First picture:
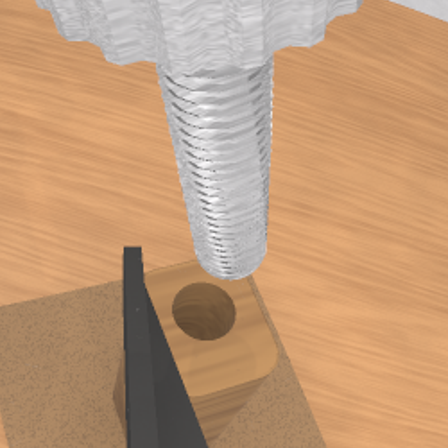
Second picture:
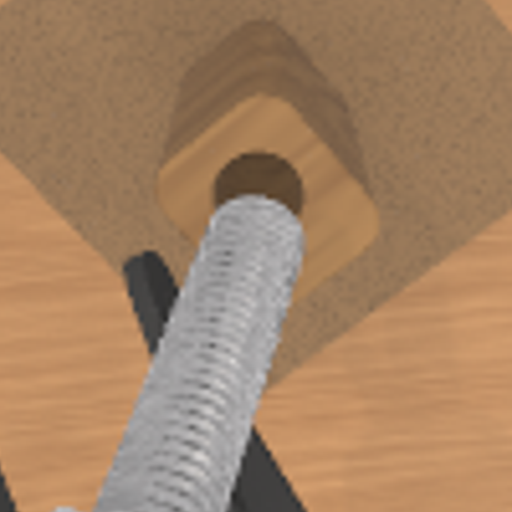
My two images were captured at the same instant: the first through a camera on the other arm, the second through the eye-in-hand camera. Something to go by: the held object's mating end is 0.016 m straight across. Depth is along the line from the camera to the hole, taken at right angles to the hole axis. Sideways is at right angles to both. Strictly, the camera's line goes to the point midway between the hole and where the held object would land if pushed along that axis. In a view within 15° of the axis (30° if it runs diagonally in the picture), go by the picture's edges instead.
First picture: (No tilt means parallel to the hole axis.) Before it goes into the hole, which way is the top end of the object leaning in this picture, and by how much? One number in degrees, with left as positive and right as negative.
10.5°
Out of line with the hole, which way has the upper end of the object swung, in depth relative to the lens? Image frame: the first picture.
Toward the lens
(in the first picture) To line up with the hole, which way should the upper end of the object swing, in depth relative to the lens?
Away from the lens
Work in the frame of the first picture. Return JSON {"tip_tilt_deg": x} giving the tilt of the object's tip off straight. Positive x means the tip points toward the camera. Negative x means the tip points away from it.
{"tip_tilt_deg": -13.8}
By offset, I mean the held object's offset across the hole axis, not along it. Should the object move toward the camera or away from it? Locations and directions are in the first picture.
toward
